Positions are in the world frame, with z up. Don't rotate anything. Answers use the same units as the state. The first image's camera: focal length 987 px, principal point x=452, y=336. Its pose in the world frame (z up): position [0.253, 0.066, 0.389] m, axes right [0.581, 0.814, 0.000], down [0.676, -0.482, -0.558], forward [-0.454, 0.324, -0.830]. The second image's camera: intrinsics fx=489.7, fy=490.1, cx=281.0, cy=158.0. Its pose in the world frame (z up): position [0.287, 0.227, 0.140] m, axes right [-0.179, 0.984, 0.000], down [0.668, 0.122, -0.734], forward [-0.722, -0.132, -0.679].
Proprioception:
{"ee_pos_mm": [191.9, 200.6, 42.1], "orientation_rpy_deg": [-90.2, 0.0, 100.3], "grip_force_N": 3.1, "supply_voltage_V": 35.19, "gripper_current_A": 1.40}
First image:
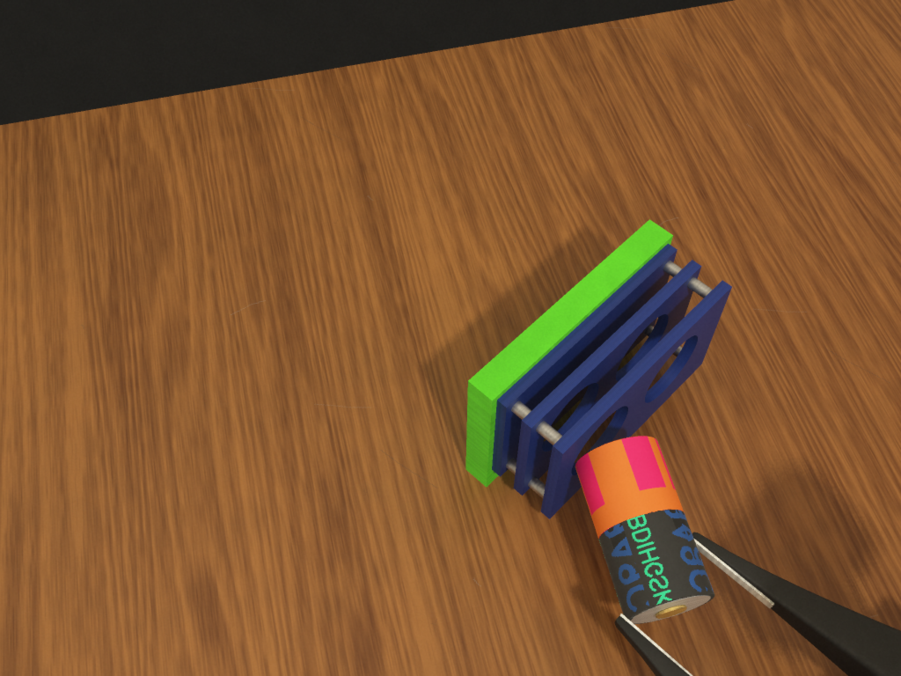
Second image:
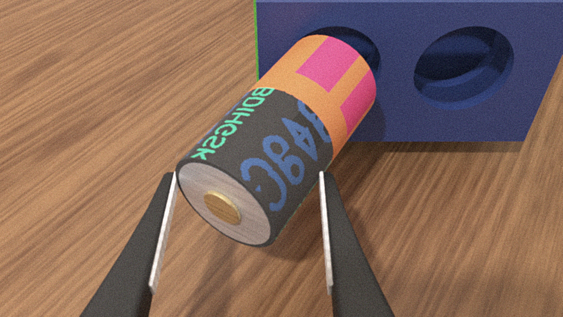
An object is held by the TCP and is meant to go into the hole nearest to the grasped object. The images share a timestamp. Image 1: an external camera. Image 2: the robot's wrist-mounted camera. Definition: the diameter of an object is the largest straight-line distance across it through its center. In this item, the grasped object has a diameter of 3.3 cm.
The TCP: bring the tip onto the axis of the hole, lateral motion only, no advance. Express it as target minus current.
[-0.3, 1.4, -2.5]
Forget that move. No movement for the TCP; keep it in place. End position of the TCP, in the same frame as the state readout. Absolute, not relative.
[191.9, 200.6, 42.1]
